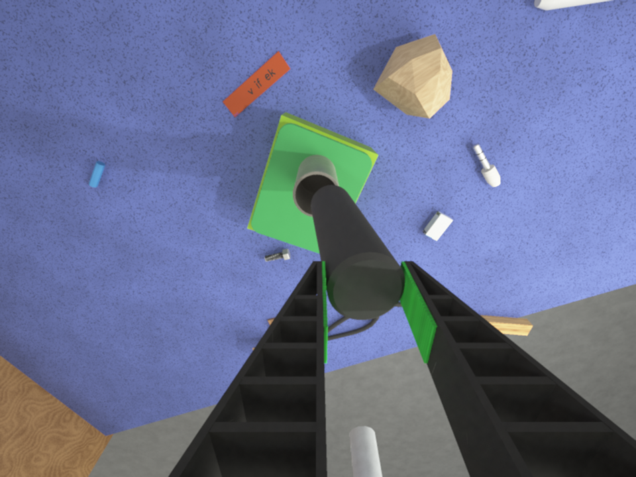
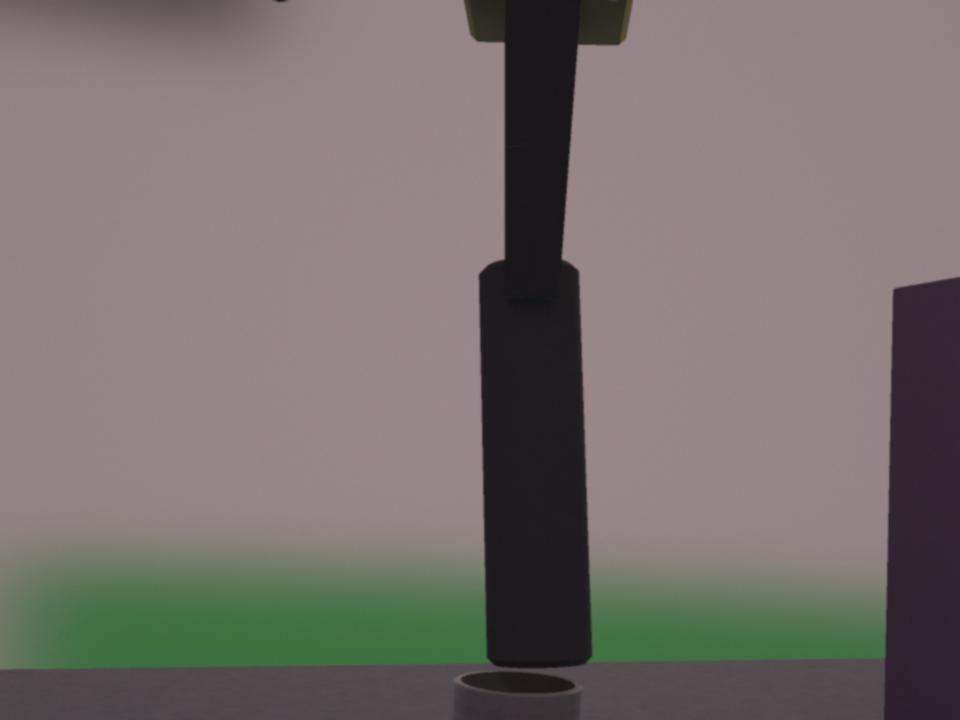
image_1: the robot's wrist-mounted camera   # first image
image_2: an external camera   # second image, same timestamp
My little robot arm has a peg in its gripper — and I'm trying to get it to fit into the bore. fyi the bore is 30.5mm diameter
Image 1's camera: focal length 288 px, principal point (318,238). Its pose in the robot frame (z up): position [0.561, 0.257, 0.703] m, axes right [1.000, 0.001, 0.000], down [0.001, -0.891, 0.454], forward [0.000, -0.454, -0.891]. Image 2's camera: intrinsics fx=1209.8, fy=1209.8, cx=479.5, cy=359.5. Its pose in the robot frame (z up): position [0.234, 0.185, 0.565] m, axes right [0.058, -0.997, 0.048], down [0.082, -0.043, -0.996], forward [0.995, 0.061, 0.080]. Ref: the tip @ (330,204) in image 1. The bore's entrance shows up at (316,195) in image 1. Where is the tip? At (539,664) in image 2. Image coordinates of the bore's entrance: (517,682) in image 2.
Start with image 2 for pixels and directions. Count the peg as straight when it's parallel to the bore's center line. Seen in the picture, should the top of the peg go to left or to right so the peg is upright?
right
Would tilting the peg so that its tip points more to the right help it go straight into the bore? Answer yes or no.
no
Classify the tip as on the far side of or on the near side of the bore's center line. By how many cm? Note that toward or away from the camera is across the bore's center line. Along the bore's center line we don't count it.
Far side, 1.0 cm
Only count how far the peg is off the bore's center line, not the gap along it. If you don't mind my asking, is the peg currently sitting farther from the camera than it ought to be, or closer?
farther
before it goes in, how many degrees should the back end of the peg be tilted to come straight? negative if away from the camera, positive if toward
+4.5°
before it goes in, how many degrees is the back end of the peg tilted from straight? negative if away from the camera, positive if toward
-4.5°
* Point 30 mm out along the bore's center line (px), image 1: (316,211)
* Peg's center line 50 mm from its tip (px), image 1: (341,229)
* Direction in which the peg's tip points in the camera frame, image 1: [-0.08, -0.39, 0.92]
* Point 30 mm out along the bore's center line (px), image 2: (522,567)
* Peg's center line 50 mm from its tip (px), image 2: (534,480)
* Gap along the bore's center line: 0.3 cm
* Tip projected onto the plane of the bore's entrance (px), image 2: (539,676)
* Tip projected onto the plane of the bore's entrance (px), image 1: (330,202)
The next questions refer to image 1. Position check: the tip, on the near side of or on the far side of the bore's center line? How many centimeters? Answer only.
Far side, 0.6 cm
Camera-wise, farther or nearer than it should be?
Farther
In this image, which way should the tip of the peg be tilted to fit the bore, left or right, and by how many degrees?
Right, 4.7 degrees
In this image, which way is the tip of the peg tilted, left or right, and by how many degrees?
Left, 4.7 degrees
